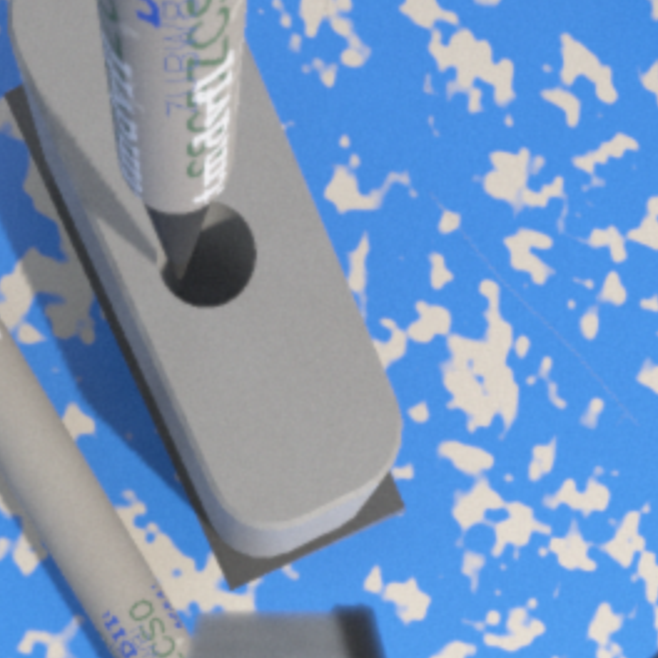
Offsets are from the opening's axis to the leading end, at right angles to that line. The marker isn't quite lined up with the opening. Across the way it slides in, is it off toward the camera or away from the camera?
toward
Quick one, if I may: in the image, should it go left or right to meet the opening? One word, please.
right
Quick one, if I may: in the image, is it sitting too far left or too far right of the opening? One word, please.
left
